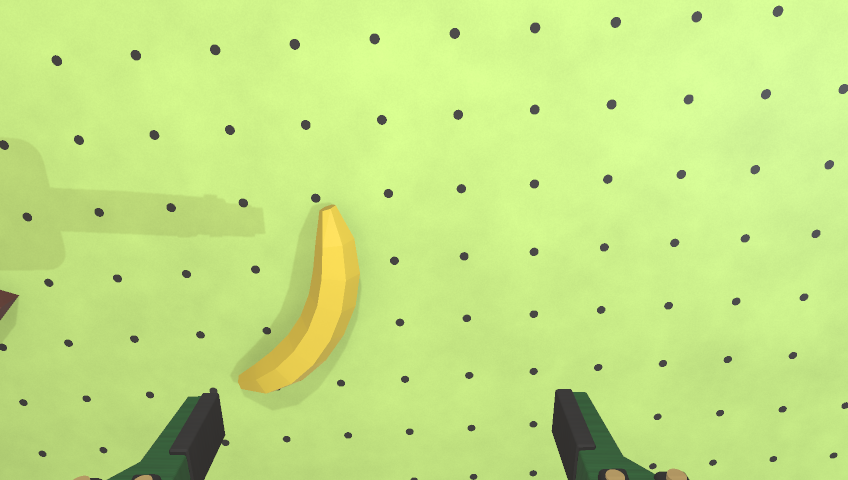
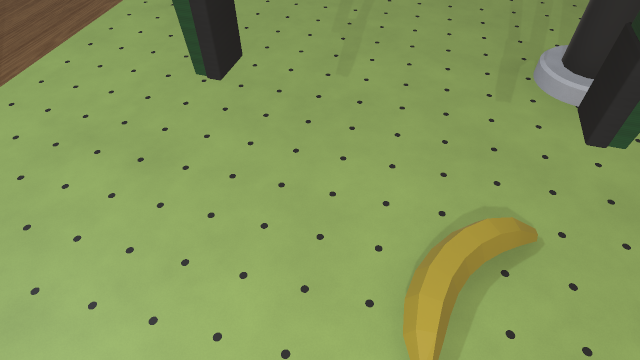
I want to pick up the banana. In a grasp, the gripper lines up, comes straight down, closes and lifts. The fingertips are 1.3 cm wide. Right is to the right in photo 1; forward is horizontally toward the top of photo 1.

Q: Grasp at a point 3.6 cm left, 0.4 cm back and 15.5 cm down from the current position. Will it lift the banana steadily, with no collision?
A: Yes
